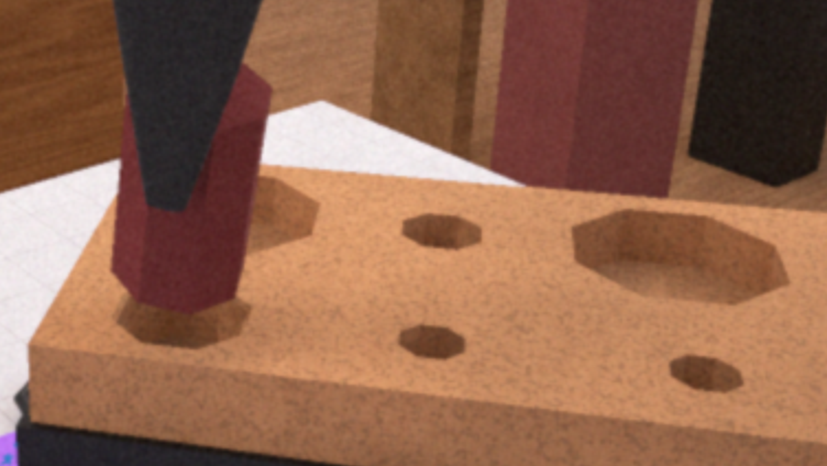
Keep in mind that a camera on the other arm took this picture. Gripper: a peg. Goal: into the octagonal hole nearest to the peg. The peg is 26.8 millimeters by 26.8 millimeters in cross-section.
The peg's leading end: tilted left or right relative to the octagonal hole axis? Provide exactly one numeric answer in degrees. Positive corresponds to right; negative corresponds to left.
-5

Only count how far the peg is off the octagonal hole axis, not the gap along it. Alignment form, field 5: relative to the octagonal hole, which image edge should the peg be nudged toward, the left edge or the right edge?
Right edge

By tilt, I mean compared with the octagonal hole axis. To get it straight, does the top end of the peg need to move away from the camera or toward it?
Away

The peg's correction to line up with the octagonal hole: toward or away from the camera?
Away

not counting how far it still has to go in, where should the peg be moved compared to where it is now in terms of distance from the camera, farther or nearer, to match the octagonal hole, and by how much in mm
farther, 5.6 mm

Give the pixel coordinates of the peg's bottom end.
(177, 268)

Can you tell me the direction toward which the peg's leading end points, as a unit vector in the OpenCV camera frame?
[-0.06, 0.81, 0.58]

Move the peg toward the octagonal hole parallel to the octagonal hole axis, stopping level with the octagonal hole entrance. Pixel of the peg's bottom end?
(177, 325)

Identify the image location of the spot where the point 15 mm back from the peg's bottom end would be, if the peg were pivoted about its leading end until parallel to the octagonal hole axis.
(178, 204)
